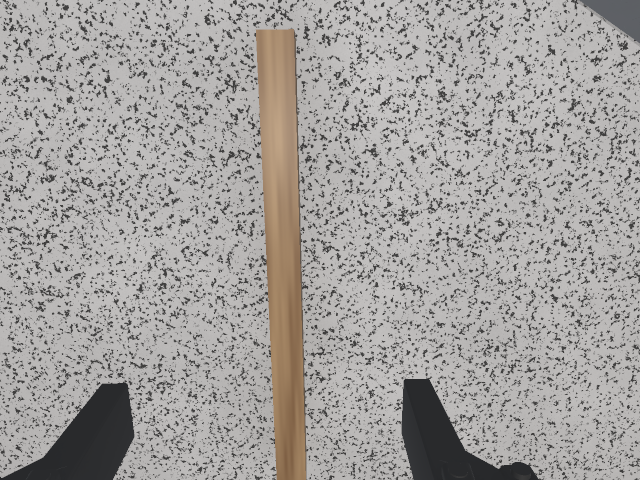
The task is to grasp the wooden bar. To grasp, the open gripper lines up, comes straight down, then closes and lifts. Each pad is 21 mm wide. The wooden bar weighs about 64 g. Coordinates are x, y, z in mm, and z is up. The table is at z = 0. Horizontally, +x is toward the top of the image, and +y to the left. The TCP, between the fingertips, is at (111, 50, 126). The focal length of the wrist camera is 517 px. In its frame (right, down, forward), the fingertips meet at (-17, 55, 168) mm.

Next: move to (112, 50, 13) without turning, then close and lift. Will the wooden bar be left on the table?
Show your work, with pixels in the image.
Open fingertips: (201, 279) and (366, 277)
Their height above the table: 13 mm
Way in: clear.
The fingers overlap it by 12 mm from their tips.
Width at the pads: 16 mm
Once gripped, the pads press on it head-on.
Weight: about 64 g
Center of mass: (285, 280), 1 mm horizontally from the middle of where it's gripped
The pads can hold that.
Answer: No.
